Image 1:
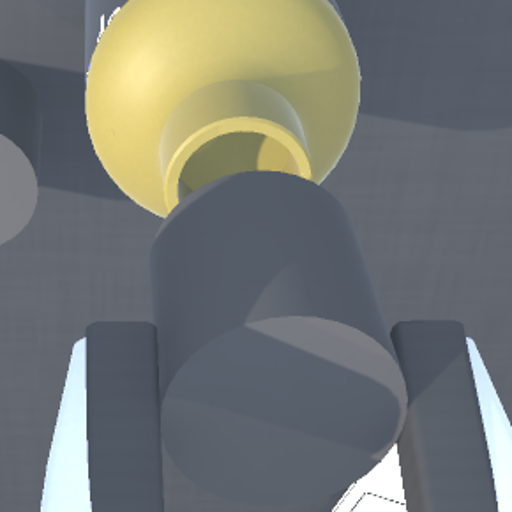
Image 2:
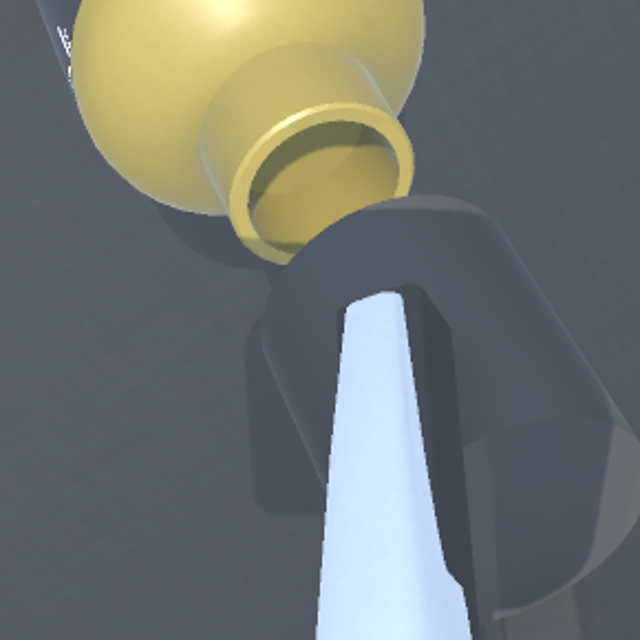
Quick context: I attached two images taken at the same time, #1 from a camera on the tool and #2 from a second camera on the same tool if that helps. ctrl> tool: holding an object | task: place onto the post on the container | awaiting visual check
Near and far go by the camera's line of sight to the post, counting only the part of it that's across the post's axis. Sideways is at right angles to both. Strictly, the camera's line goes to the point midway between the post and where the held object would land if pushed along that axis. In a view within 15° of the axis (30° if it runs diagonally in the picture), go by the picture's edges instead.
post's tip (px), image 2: x=324, y=190
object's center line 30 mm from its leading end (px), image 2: x=503, y=518
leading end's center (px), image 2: x=387, y=304
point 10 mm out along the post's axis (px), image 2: x=354, y=246
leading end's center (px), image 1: x=252, y=262
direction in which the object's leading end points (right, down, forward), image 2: [-0.28, -0.73, 0.63]
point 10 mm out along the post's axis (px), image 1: x=246, y=224
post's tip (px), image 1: x=238, y=187
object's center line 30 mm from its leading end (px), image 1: x=281, y=409
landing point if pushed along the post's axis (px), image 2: x=324, y=188
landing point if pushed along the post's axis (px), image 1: x=238, y=187

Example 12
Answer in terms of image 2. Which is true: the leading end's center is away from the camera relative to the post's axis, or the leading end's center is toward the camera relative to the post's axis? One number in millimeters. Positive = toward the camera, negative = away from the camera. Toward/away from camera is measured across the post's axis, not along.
0.1
